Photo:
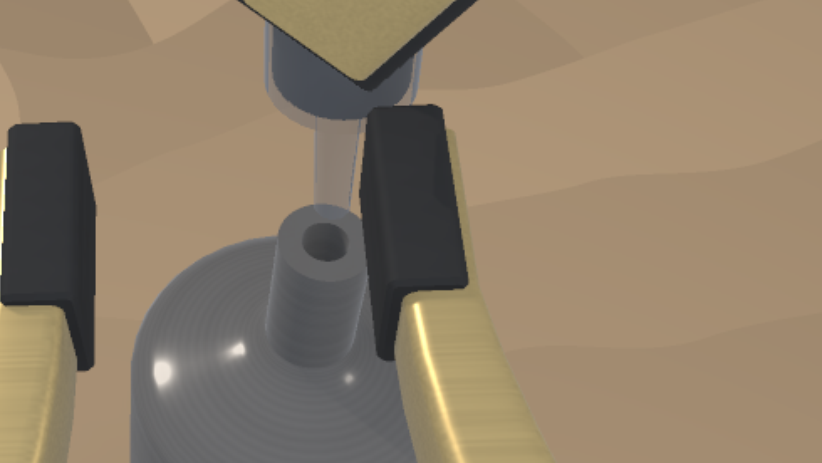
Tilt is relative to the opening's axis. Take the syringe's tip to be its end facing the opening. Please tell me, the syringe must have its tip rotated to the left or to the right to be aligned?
To the left.
